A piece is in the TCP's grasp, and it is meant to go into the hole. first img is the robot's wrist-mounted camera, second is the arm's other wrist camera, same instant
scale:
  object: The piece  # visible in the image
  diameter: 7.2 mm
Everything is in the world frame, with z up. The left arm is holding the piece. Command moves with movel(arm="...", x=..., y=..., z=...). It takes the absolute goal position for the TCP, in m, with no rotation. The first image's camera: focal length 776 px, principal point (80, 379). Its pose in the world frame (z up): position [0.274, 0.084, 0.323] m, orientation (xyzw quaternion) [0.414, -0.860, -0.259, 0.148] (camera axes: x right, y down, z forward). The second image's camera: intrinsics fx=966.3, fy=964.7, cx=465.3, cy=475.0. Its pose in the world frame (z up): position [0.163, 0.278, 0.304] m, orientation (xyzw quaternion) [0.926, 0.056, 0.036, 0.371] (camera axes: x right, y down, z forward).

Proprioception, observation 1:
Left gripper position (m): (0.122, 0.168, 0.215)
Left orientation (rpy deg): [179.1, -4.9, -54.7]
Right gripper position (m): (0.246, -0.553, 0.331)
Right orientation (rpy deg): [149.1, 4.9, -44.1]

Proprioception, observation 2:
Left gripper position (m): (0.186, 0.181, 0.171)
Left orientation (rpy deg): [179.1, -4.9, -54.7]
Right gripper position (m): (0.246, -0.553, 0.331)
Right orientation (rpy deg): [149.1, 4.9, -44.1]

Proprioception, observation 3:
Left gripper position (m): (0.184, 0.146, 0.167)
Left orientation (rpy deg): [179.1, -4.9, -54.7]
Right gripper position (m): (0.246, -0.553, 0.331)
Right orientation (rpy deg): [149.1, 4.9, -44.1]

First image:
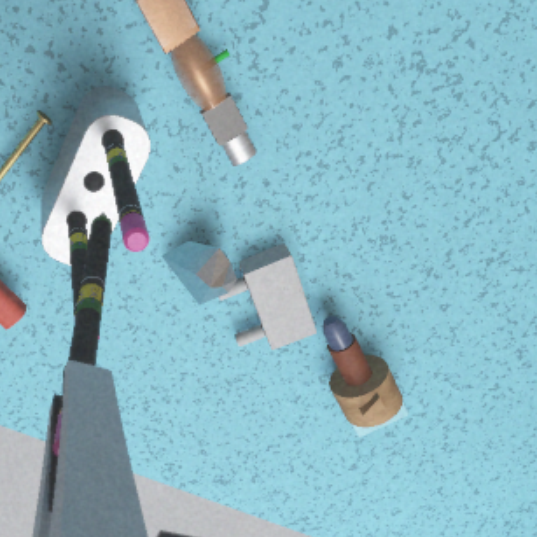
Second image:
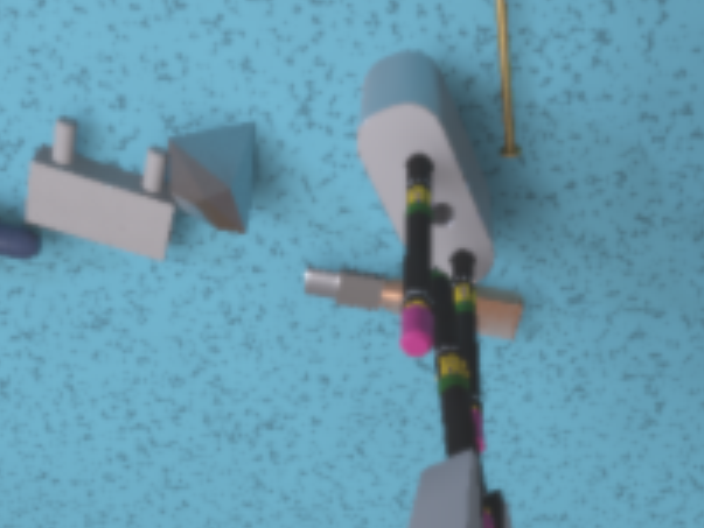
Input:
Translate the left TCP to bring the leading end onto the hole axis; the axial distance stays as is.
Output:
movel(arm="left", x=0.186, y=0.147, z=0.167)

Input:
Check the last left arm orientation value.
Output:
[179.1, -4.9, -54.7]
